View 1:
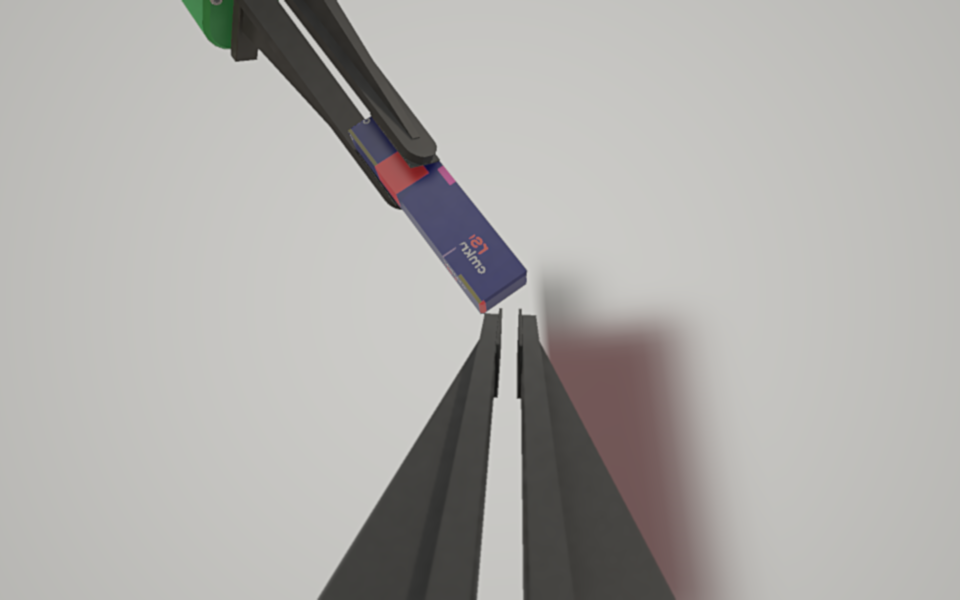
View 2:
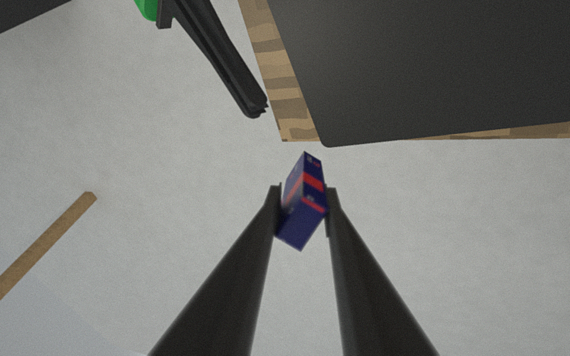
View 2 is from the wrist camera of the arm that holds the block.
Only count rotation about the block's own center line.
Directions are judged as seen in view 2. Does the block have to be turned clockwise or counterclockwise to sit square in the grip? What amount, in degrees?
Counterclockwise, 29.6°
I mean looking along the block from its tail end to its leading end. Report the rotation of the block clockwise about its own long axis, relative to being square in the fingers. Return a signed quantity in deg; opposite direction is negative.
29.6
